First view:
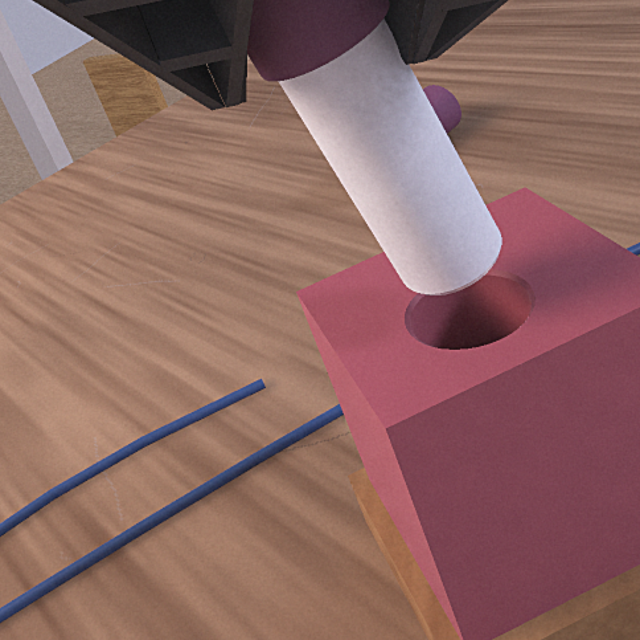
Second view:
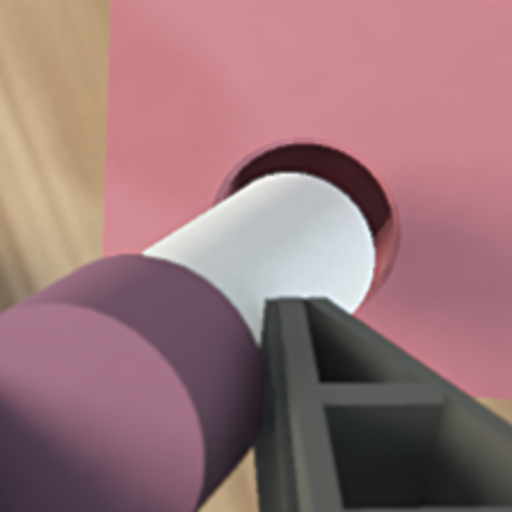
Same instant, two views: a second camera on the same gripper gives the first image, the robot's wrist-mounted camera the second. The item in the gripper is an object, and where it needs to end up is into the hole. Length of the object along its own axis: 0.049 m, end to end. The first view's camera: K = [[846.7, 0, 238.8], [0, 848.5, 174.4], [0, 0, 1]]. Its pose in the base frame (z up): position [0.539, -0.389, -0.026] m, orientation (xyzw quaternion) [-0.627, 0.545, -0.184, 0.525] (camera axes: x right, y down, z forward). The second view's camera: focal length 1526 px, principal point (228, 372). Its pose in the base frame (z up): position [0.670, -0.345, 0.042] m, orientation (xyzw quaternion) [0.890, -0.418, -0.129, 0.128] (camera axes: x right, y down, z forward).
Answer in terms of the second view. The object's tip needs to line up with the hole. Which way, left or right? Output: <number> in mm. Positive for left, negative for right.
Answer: -0.1
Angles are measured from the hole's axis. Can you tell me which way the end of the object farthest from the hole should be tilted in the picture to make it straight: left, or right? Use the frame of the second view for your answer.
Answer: Right
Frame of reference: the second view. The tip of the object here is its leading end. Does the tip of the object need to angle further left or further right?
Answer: Further left
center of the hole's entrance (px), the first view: (468, 307)
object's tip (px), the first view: (453, 260)
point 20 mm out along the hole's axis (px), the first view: (431, 183)
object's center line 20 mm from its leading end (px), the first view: (386, 146)
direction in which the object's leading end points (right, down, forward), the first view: [0.52, 0.76, 0.39]
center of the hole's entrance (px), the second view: (304, 232)
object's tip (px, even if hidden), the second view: (297, 251)
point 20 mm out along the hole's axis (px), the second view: (285, 293)
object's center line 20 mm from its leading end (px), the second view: (224, 312)
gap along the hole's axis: 7.7 mm
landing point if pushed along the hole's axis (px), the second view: (303, 230)
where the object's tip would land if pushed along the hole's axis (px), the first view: (466, 306)
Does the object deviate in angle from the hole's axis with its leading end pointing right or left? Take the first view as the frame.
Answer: right
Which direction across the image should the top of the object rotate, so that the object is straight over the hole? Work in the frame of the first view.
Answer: Right
